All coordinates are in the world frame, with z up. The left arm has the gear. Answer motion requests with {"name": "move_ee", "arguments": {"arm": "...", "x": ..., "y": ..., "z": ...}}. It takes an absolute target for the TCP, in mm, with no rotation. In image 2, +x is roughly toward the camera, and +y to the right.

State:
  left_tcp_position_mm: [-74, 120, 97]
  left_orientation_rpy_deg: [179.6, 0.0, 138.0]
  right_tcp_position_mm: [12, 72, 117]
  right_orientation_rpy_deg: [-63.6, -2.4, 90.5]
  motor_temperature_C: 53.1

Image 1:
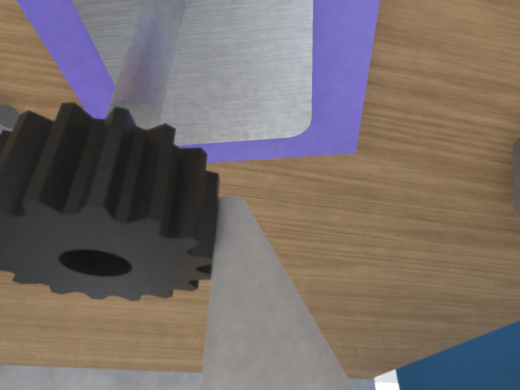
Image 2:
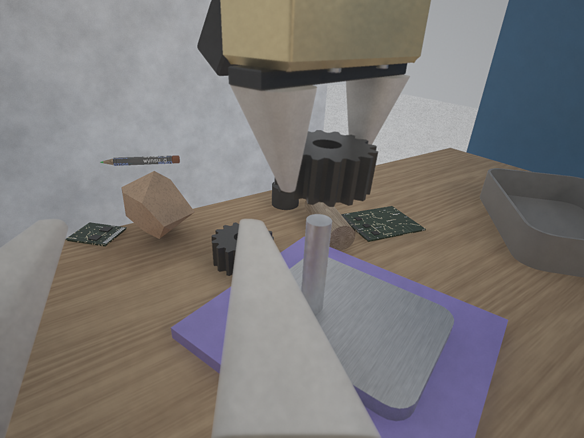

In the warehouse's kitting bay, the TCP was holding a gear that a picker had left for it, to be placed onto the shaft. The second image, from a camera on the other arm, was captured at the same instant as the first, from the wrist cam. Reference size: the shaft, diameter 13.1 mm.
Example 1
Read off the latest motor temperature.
53.1 C
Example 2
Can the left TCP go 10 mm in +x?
{"name": "move_ee", "arguments": {"arm": "left", "x": -64, "y": 120, "z": 97}}
